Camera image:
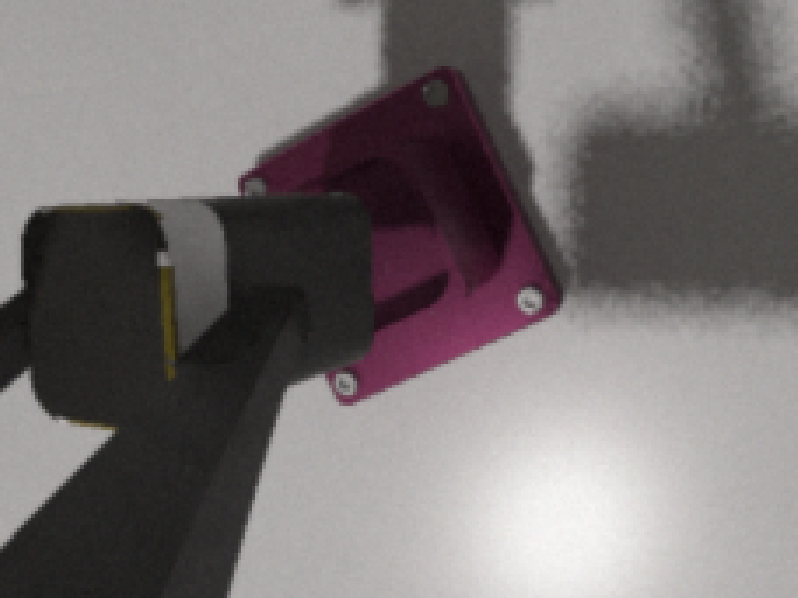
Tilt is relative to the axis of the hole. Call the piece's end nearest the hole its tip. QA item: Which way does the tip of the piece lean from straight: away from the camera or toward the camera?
The tip leans 7° toward the camera.
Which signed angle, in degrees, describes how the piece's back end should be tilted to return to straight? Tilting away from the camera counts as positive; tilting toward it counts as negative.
-7°
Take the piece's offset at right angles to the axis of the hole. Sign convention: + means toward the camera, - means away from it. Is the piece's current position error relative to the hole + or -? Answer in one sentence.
The error is -.
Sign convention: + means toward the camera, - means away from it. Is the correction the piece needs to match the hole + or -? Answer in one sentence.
The correction is +.
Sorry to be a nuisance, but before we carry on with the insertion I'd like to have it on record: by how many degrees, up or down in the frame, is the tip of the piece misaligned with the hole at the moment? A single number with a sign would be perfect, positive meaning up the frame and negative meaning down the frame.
-6°
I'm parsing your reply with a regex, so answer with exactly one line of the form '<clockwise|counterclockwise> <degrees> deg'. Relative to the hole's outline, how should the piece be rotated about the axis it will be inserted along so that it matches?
counterclockwise 24 deg
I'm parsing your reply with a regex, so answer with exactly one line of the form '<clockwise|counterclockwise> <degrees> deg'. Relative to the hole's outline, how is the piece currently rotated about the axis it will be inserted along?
clockwise 24 deg
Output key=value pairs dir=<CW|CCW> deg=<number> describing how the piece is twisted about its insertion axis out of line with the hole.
dir=CW deg=24
